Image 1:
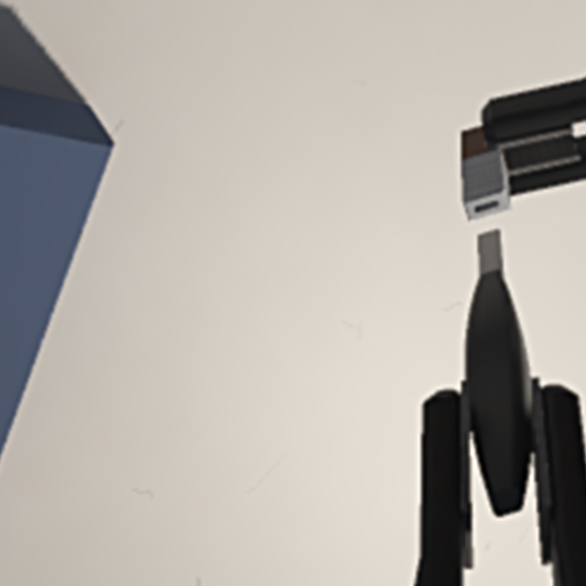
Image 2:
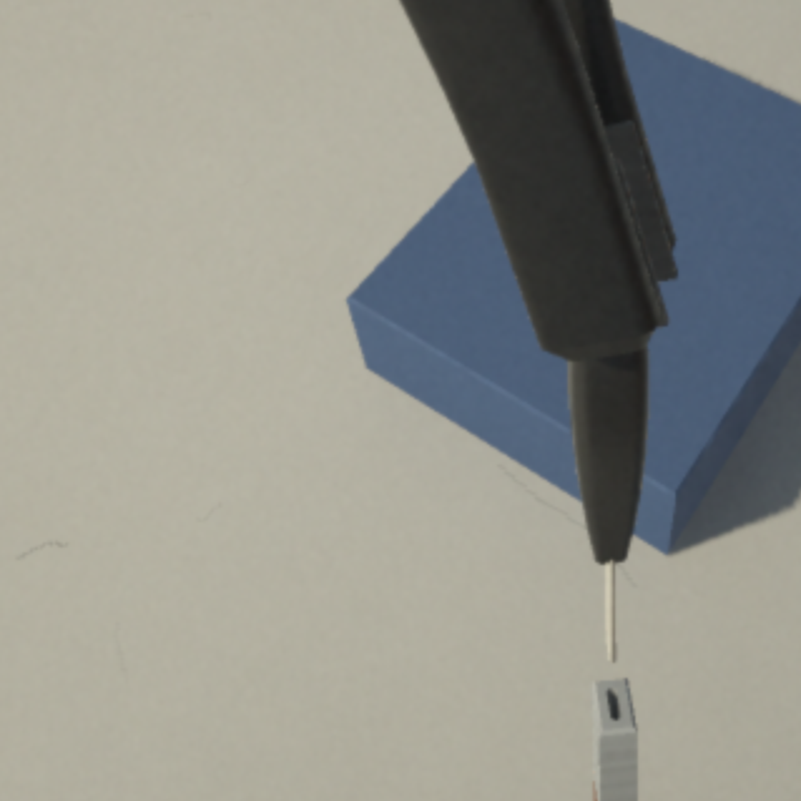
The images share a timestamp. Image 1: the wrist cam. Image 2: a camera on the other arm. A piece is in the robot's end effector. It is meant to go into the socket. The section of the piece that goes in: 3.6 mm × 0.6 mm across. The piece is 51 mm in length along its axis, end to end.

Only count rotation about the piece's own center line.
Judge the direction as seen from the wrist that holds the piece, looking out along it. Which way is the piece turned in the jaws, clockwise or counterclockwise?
Counterclockwise

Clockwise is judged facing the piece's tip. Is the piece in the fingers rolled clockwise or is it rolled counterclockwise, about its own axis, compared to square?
Clockwise
